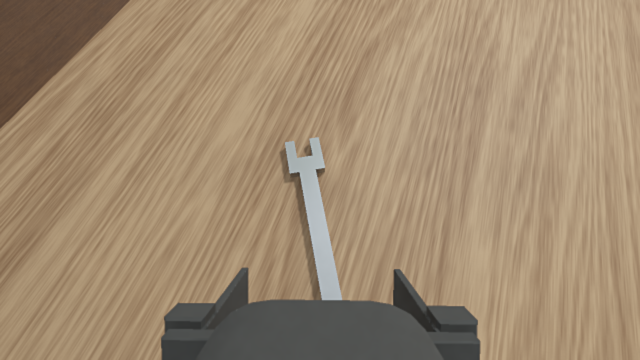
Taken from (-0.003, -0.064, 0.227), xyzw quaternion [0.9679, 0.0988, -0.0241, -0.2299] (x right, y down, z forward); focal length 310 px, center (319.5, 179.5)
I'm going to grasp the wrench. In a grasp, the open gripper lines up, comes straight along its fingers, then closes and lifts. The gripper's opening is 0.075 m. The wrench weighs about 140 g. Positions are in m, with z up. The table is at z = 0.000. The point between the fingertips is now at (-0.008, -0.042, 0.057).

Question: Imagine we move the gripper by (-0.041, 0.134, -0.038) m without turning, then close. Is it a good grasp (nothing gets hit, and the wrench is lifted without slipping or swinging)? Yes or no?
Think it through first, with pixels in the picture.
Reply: Open fingertips: (259, 119) and (349, 119)
Their height above the table: 0.020 m
Way in: clear.
Between the pads: nothing. They close 0.012 m to the side of it.
Answer: No
